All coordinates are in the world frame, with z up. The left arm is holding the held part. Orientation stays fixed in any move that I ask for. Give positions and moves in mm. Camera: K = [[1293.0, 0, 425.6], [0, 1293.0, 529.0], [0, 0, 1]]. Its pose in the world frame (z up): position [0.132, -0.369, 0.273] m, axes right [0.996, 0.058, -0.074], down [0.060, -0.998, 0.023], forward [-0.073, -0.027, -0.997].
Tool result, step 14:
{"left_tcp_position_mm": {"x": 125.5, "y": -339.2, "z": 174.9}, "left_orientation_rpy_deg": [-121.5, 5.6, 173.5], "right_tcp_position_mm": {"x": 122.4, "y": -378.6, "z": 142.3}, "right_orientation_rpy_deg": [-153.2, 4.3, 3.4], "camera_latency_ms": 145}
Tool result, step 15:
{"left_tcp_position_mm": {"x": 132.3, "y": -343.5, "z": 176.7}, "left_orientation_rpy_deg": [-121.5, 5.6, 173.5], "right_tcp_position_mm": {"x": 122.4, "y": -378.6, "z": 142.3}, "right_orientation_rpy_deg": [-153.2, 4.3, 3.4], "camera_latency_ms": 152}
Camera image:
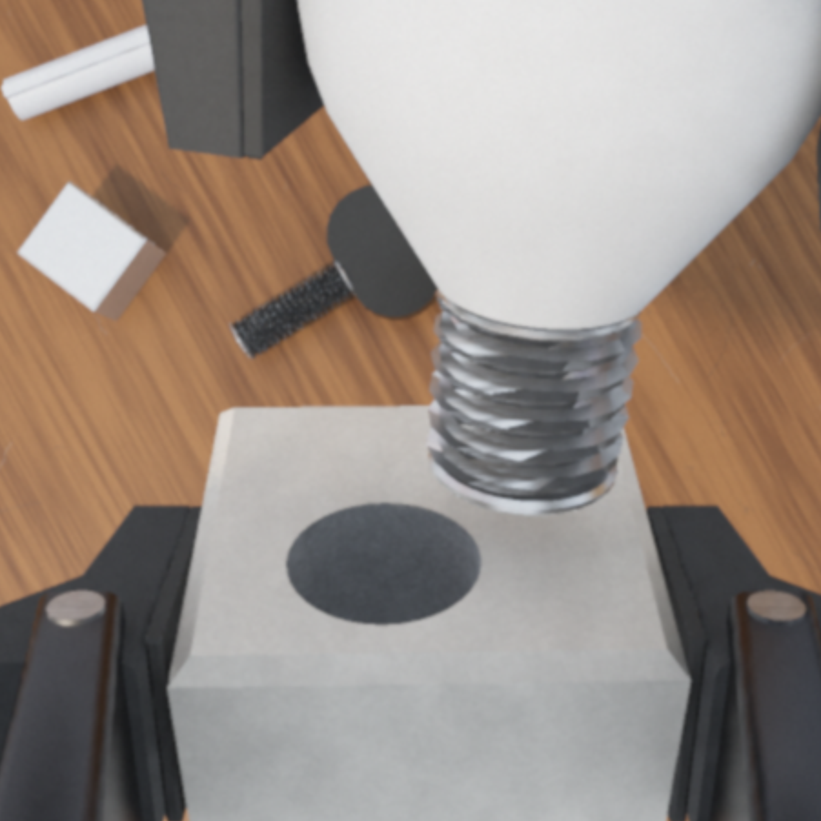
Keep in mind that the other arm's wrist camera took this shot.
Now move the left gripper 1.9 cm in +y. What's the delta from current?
{"x": 0.0, "y": 19.0, "z": 0.0}
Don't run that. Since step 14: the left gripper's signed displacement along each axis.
{"x": 6.8, "y": -4.3, "z": 1.8}
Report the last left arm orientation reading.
[-121.5, 5.6, 173.5]
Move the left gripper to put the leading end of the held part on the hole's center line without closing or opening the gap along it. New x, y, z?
{"x": 120.6, "y": -345.6, "z": 179.6}
